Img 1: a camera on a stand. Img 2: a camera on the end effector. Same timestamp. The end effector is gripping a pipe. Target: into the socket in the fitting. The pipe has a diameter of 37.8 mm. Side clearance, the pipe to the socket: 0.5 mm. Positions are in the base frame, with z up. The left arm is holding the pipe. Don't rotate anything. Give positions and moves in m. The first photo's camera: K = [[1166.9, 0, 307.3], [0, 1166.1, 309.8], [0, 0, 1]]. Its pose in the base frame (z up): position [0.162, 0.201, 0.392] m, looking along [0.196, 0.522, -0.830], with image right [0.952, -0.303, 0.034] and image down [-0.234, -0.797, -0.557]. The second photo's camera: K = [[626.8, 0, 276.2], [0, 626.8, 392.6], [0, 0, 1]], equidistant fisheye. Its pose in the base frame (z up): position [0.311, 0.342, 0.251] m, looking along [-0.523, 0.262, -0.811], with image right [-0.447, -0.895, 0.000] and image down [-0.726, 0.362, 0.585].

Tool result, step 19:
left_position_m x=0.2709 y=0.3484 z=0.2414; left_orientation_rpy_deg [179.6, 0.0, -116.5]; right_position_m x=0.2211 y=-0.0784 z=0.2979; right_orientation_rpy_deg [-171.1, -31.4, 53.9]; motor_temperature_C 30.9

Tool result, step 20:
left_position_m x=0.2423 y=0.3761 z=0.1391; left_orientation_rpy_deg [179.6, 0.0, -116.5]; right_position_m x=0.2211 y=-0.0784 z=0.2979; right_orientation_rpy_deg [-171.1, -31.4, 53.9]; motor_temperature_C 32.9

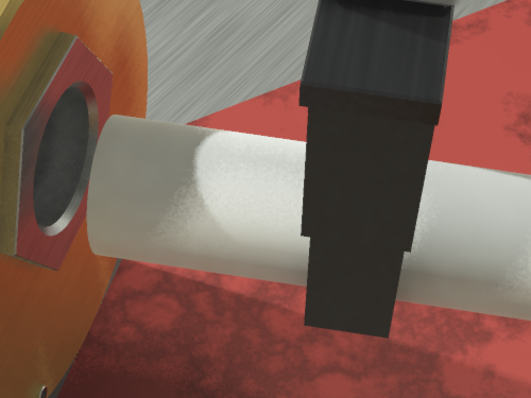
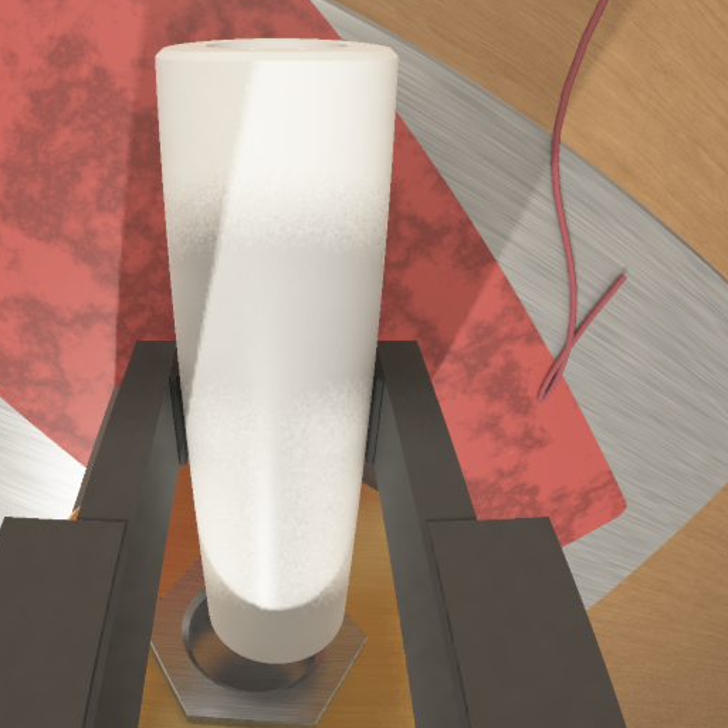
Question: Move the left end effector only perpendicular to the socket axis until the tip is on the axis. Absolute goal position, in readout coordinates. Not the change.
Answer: x=0.2450 y=0.3801 z=0.1397
